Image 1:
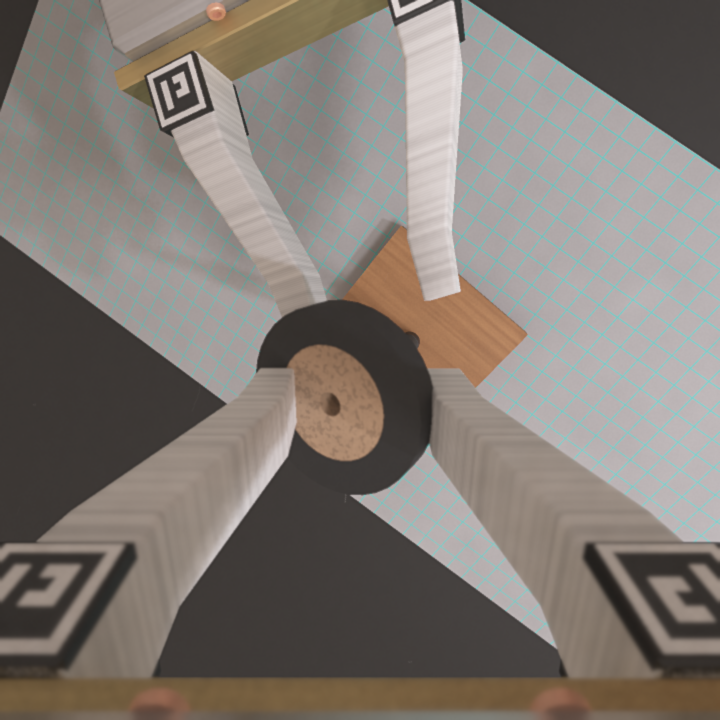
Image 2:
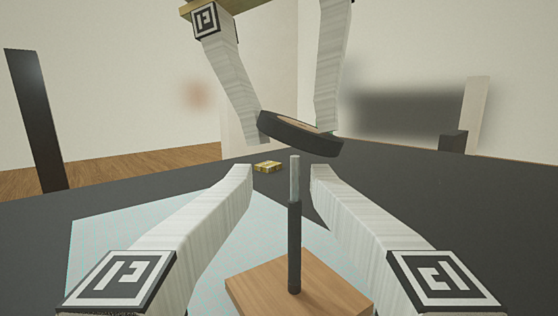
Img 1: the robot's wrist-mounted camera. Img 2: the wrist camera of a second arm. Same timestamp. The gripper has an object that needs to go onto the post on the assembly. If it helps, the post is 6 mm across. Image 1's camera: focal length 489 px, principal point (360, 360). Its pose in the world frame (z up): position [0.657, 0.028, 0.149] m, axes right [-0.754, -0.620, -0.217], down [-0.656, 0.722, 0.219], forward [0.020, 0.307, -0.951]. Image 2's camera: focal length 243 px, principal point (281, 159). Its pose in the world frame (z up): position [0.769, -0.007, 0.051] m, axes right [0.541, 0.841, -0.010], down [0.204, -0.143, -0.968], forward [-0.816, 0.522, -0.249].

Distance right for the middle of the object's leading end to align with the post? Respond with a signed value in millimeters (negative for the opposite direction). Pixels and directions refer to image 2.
-1.2

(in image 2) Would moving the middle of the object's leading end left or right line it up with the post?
Left

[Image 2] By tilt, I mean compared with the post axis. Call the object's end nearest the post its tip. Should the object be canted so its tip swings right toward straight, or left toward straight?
Right

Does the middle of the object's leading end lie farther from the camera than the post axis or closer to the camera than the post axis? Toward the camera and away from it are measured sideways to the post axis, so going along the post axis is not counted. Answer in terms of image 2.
Closer

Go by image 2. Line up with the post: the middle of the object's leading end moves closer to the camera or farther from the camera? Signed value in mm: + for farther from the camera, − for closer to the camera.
7.2
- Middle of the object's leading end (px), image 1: (349, 392)
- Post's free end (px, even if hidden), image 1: (368, 404)
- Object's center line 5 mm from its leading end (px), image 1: (339, 398)
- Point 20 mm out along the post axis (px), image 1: (353, 428)
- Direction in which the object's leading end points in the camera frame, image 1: [0.53, -0.27, 0.80]
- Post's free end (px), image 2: (294, 156)
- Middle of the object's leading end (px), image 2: (296, 140)
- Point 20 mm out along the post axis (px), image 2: (295, 123)
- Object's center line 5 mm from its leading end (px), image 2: (299, 132)
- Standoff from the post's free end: 11.3 mm
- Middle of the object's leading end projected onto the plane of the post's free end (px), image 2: (296, 159)
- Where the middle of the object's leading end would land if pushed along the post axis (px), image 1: (359, 381)
